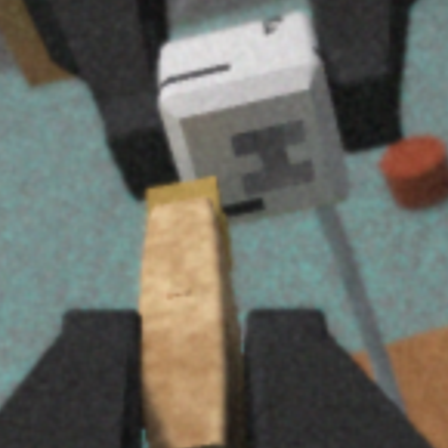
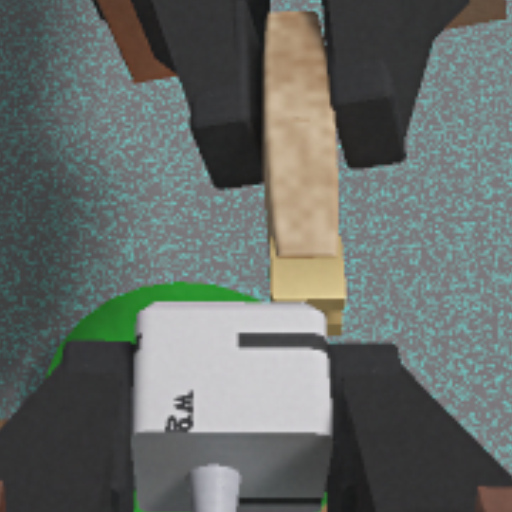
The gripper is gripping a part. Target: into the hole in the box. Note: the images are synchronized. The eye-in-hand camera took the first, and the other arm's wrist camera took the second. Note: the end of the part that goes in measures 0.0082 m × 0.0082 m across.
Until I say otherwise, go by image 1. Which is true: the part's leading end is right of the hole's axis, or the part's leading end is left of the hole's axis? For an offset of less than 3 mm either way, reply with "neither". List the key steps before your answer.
Tip at (189, 210), hole at (273, 158)
Gap along the axis ≈ 4.2 mm
Pushed straight in, it lands at (188, 190)
Its miss has a component of 87.4 px left
Scale that way ≈ 8.38 px/mm
Offset = 87.4 / 8.38 = 10.4 mm
So: left
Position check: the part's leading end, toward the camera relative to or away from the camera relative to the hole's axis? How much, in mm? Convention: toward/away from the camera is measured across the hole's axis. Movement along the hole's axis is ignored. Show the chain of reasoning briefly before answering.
Image 1: tip at (189, 210), hole at (273, 158)
Image 2: tip at (308, 317), hole at (213, 341)
Let g be the gap along the axis, d the offset away from image 1's camera, and s the offset to the right in image 1
s ≈ -10.4 mm
In image 1 it looks 4.6 mm out along the axis: 0.52 g + 0.85 d + 0.05 s = 4.6
In image 2 it looks 2.7 mm out along the axis: 0.86 g - 0.5 d - 0.08 s = 2.7
Solving: g = 4.2 mm, d = 3.5 mm
So: away, 3.5 mm
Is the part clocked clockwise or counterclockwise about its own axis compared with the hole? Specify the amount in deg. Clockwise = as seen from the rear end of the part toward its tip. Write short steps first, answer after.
Across its tip, its midline runs from (156, 216) to (221, 203)
Matched to the hole, that would run from (156, 217) to (221, 202)
So it's rolled about 2° clockwise
So: clockwise, 2°
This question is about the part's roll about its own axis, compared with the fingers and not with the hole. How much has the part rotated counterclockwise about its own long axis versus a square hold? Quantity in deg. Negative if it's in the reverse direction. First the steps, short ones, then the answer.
Across its tip, its midline runs from (156, 216) to (221, 203)
Square in the fingers, that would run from (155, 210) to (222, 209)
So it's rolled about 13° counterclockwise
So: +13
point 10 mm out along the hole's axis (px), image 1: (279, 204)
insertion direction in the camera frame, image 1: [0.00, -0.49, 0.87]
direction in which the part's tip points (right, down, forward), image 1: [0.00, -0.49, 0.87]
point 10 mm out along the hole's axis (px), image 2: (213, 265)
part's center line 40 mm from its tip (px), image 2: (293, 61)
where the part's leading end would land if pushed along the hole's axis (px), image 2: (310, 350)
